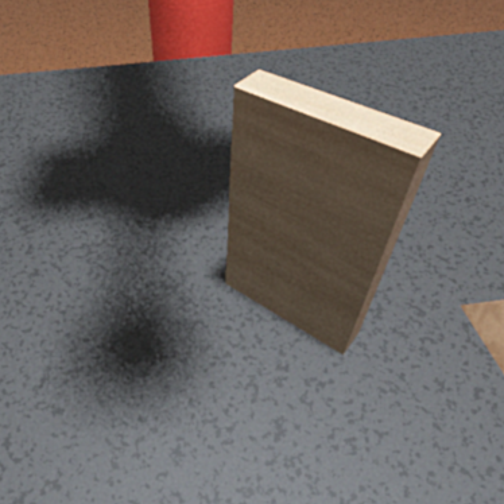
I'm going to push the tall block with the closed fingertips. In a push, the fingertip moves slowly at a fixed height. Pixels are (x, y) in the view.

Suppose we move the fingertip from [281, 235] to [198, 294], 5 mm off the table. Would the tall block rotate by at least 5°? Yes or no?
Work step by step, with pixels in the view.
In the view, it goes mostly left.
The center of mass is at [305, 227]. Projected to the push's height, it's at [290, 300].
The push's line passes above the center of mass.
Pushing left, above the center of mass, turns it counterclockwise.
Answer: Yes
